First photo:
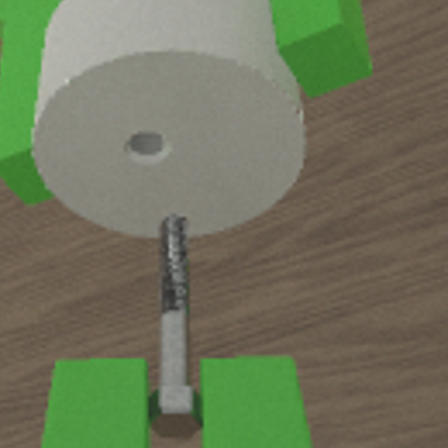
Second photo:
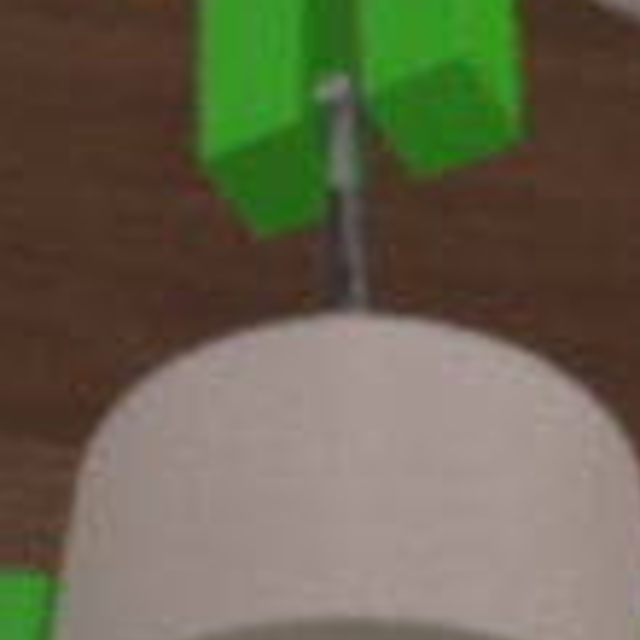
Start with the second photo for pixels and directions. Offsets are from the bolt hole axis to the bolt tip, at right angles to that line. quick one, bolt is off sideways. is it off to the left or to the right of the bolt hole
to the left
